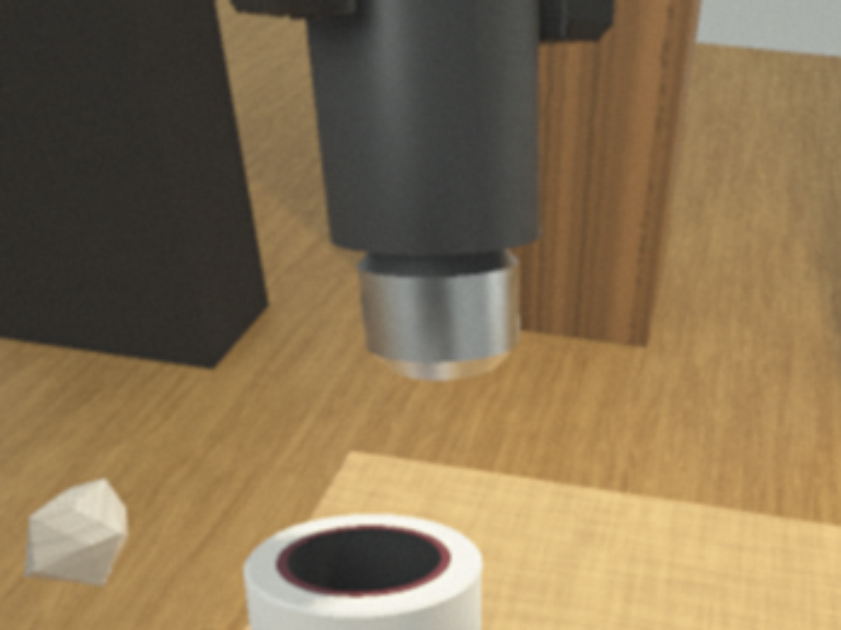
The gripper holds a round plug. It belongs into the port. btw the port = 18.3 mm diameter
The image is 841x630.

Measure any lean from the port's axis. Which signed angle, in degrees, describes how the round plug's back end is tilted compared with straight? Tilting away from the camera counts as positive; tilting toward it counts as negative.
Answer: -2°

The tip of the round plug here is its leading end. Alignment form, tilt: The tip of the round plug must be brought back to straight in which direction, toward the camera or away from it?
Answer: The tip must be brought back 2° toward the camera.

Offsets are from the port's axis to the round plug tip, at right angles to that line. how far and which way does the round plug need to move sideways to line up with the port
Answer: 9.8 mm left

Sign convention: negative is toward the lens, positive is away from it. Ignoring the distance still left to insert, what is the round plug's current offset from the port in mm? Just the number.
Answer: 5.4

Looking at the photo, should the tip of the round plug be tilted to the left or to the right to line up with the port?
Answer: To the left.

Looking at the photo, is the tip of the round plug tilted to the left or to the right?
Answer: To the right.

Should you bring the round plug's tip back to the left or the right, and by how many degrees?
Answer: The left, 3°
